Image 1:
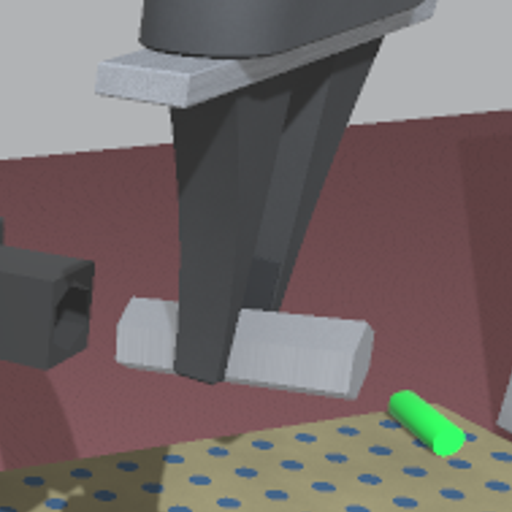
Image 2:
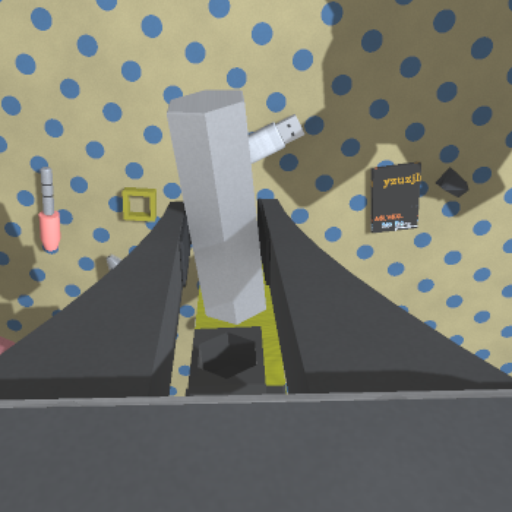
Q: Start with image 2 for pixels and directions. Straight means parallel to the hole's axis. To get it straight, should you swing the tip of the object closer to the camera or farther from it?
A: closer
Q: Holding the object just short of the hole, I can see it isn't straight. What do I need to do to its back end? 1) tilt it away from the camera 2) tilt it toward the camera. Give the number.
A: 1
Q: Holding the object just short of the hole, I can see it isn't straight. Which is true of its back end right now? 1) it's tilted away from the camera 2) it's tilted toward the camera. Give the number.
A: 2
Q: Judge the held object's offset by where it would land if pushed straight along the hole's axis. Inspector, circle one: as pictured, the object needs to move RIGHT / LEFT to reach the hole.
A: Left
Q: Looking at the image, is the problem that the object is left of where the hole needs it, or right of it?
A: It's right of it.
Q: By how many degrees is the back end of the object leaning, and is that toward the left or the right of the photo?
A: 3°, toward the left.
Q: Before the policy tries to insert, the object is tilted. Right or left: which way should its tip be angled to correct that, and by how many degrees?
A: Left, 3 degrees
